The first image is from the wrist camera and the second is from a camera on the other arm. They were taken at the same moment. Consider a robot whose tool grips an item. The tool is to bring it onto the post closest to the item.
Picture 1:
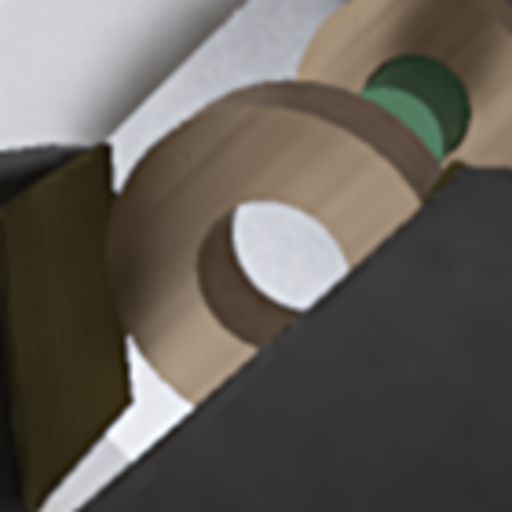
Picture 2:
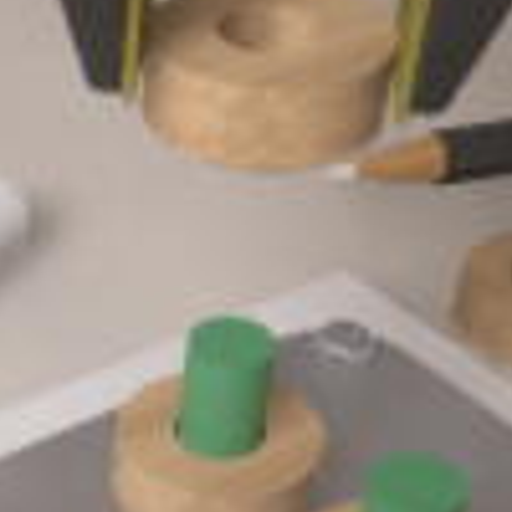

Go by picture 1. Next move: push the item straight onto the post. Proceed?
Yes. It's lined up and straight, so push it straight on.
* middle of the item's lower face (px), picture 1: (305, 240)
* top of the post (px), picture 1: (387, 143)
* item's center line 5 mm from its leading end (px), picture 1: (283, 265)
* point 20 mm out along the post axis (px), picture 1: (322, 219)
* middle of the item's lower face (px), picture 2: (261, 111)
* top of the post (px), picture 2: (231, 341)
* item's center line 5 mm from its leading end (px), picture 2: (268, 57)
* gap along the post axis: 24 mm
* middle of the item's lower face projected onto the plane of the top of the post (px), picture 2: (231, 341)
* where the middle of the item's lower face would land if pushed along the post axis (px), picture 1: (386, 143)
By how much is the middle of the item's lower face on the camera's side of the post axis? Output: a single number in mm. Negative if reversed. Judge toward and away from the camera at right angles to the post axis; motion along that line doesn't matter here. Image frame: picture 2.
0
